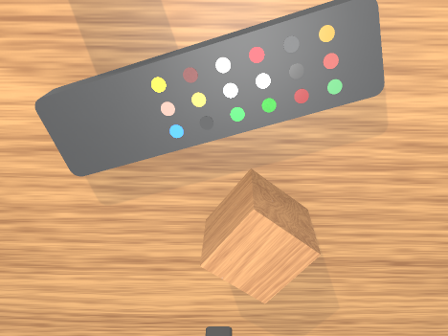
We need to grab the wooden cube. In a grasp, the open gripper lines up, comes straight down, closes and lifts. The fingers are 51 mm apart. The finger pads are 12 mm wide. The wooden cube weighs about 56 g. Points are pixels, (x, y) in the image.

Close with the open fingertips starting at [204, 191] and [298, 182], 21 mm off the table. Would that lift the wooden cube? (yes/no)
no
